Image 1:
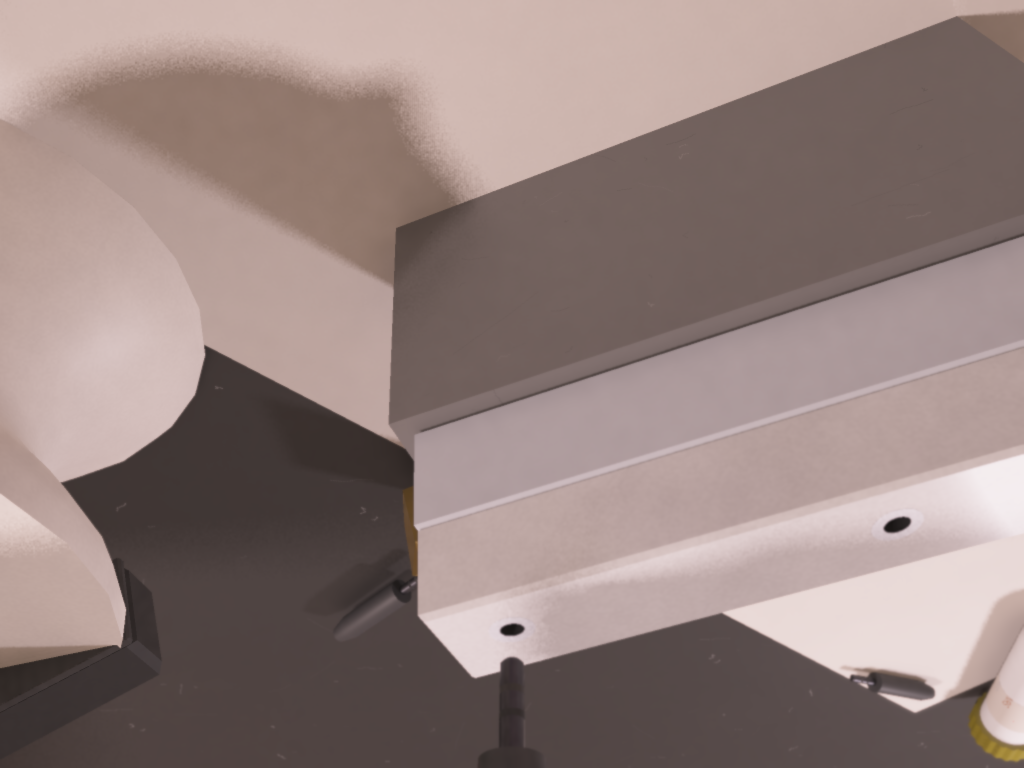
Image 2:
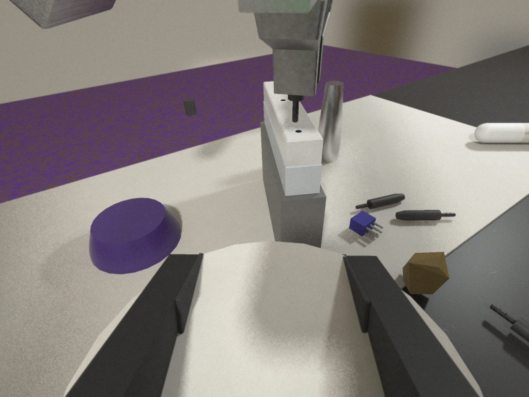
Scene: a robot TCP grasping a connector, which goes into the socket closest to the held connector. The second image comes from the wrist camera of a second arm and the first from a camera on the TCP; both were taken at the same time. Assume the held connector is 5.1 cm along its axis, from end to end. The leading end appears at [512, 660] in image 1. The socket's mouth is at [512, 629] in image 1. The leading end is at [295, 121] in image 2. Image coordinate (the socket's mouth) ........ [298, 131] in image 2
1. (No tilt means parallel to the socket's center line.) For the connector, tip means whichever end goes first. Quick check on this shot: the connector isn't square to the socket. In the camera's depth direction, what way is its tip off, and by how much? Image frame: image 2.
Away from the camera, 5°
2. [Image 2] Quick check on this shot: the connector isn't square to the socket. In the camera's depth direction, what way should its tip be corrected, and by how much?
Toward the camera, 5°
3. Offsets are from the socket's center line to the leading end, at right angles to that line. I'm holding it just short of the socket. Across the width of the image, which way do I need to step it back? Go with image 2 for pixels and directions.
To the right.
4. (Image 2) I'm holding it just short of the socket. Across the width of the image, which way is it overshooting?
To the left.
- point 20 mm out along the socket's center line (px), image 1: [524, 764]
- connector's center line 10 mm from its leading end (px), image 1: [512, 729]
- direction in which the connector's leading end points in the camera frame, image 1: [0.00, -0.70, 0.72]
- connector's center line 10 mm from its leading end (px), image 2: [295, 105]
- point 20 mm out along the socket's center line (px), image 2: [299, 97]
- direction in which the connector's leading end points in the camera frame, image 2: [0.04, 0.75, 0.66]
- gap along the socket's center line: 6.1 mm
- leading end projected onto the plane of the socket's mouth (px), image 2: [294, 131]
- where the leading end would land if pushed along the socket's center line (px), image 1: [508, 622]
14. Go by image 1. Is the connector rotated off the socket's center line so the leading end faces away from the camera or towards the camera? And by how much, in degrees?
towards, 1°
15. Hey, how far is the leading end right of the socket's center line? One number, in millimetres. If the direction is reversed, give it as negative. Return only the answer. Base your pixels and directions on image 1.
-0.4
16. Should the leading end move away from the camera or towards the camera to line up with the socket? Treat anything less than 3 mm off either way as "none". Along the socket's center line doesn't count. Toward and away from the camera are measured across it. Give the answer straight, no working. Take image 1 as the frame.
none
